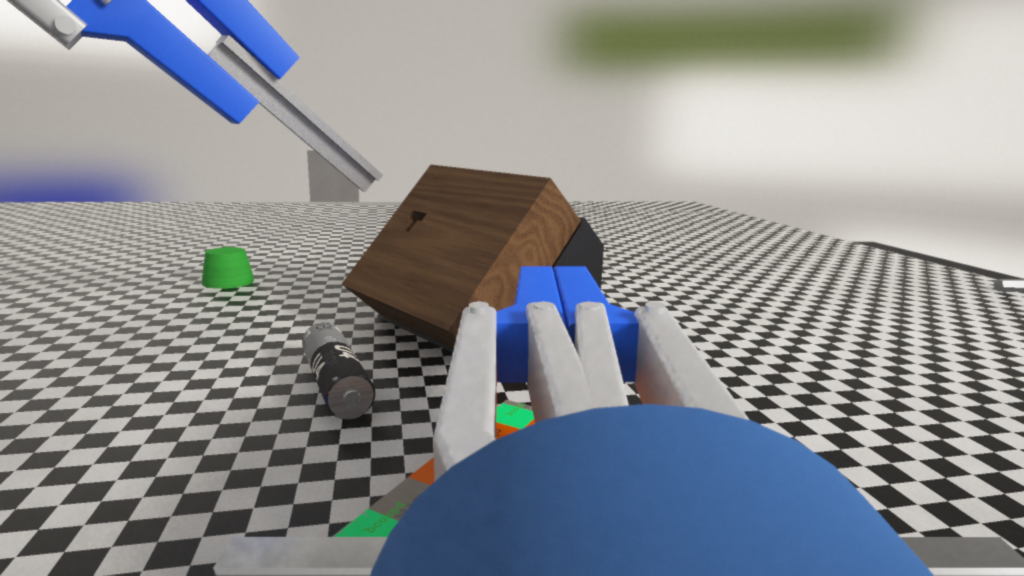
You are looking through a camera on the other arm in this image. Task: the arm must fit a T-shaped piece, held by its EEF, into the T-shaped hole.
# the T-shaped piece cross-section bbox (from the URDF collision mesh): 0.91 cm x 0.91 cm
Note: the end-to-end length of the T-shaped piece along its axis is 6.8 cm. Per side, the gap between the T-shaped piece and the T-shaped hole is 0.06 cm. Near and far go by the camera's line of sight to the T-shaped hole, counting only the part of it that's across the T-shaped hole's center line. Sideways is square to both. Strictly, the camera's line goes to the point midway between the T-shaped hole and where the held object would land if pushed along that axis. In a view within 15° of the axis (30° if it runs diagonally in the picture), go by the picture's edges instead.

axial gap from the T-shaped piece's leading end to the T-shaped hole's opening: 26 mm
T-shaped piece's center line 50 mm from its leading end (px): (263, 88)
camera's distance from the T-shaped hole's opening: 25.3 cm
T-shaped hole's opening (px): (412, 221)

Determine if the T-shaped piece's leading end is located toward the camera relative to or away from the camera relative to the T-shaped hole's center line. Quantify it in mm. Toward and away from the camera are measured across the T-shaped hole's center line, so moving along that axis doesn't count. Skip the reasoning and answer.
toward, 1 mm

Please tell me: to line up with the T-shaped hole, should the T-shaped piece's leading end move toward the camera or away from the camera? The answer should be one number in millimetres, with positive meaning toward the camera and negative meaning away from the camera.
-1
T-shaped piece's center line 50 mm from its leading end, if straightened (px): (269, 81)
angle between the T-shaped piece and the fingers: 7°

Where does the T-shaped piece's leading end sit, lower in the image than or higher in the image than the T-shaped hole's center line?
lower
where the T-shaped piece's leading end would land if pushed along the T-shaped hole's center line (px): (412, 223)
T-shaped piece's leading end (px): (370, 182)

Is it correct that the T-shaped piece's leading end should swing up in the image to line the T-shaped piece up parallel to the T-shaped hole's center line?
no

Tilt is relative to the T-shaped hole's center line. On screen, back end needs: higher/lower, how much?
Higher, 3°
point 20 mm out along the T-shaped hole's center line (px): (381, 189)
